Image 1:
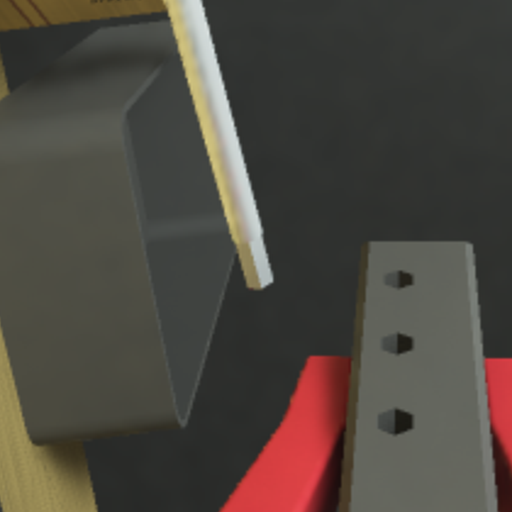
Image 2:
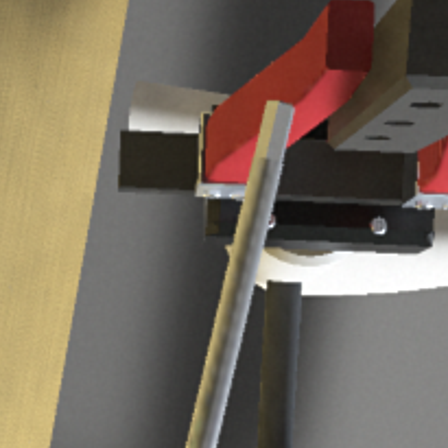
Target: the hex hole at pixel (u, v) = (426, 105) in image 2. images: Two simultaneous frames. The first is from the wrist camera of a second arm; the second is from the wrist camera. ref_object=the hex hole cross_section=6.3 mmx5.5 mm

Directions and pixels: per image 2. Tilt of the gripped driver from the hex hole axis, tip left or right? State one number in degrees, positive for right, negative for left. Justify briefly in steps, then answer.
Tip at (281, 104)
50 mm back along its center line: (216, 378)
If it were straight, that would be at (263, 384)
The difference has a component of 46.2 px left
At about 5.4 px/mm, that's 46.2 / 5.4 = 8.6 mm
Its back end leans asin(8.6 / 50) = 10° that way, so its tip points right
=> +10
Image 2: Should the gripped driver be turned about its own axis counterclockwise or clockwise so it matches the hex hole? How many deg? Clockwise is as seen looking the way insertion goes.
Unclear from this view: somewhere between 39 degrees clockwise and 5 degrees clockwise. I'd look again from closer, or from another side.
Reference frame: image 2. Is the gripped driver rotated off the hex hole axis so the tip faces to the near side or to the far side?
far side
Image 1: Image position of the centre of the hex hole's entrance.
(398, 279)
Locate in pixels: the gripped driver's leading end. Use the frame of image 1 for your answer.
(260, 282)
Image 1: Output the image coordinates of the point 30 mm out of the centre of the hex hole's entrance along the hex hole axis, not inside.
(399, 131)
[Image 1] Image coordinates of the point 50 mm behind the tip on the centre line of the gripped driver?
(189, 23)
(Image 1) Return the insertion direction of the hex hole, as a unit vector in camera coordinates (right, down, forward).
[-0.01, 0.89, 0.45]
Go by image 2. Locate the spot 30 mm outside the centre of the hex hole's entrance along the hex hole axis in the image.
(411, 278)
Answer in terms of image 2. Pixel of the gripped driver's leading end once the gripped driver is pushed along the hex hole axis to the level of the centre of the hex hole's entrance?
(281, 100)
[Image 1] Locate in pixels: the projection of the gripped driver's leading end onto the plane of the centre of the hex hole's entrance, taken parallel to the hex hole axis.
(260, 285)
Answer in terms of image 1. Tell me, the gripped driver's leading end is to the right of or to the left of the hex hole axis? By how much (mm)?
left, 25.2 mm
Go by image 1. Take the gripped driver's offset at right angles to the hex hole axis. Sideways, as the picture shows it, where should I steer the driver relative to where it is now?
Further right
